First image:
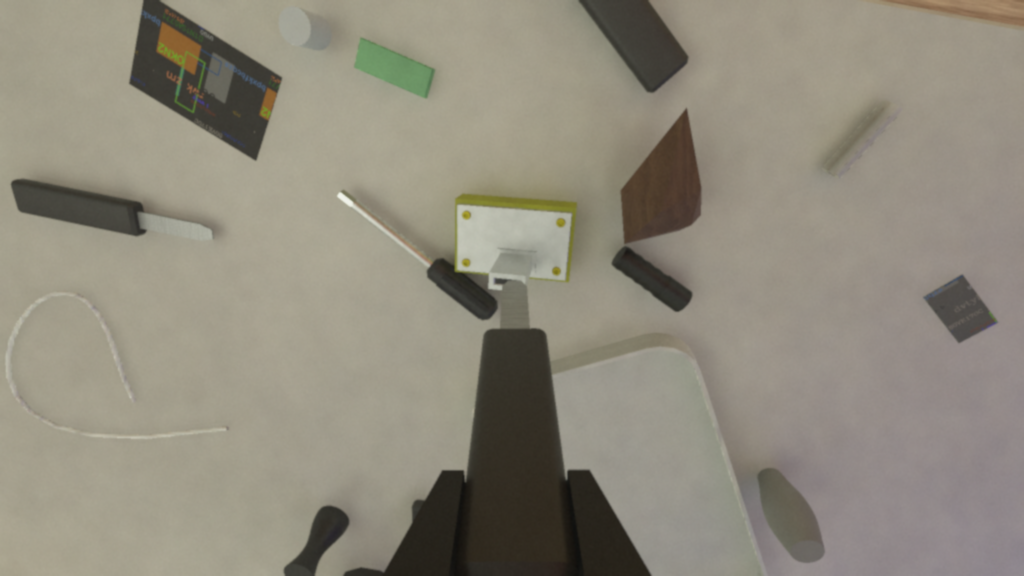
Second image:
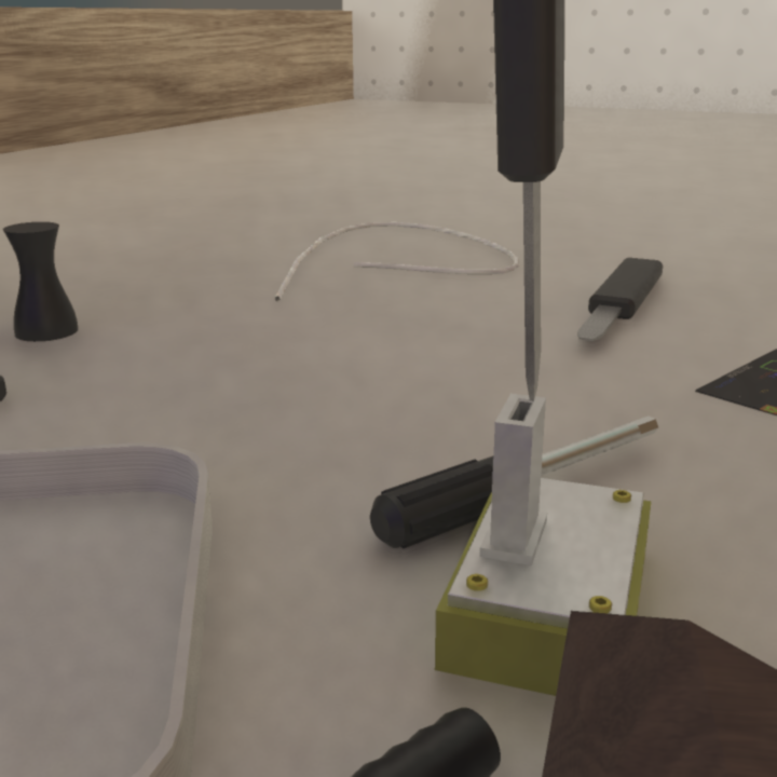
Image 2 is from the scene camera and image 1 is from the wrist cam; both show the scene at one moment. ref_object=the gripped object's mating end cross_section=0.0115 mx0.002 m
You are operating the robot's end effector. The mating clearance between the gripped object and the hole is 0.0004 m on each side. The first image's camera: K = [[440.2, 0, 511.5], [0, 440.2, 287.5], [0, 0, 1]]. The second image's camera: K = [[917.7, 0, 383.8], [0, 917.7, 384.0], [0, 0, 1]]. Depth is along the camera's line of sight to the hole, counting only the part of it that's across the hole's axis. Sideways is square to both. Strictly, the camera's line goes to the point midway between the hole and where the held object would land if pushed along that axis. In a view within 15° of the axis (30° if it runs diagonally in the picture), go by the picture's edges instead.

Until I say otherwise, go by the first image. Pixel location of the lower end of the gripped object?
(514, 281)
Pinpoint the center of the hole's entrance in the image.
(506, 282)
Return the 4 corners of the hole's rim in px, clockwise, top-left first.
(494, 278), (519, 280), (519, 286), (494, 284)
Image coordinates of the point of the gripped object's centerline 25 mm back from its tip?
(514, 304)
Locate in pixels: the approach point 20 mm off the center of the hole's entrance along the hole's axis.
(499, 298)
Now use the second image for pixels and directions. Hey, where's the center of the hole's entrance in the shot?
(521, 409)
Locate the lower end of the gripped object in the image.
(533, 394)
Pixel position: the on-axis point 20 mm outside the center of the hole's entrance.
(525, 329)
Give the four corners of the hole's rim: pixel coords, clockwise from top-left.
(520, 399), (532, 400), (522, 420), (510, 418)
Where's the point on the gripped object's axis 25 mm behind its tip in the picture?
(532, 294)
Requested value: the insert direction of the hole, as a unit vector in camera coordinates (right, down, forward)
[0.01, 0.93, 0.37]
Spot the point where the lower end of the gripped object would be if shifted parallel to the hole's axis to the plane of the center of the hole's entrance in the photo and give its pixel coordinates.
(532, 418)
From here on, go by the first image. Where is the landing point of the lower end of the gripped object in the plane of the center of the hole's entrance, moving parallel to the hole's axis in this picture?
(516, 276)
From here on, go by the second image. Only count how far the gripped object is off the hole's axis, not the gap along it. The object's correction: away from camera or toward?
Away from the camera.
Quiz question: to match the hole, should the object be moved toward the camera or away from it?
Away from it
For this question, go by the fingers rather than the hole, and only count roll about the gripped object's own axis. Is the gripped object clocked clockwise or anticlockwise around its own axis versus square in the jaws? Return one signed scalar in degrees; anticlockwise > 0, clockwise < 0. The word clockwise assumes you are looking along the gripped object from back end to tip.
0
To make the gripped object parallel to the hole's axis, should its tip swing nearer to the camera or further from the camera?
Nearer
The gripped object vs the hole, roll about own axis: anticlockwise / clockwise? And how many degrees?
Anticlockwise, 3 degrees
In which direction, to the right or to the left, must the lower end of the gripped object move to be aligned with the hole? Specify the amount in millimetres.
Left, 2.6 mm
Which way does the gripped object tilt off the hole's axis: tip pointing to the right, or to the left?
Right
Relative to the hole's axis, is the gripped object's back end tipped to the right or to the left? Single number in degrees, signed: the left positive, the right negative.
+3
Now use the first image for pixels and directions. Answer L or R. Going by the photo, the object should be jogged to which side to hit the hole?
L
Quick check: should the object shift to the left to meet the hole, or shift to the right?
It should shift to the left.
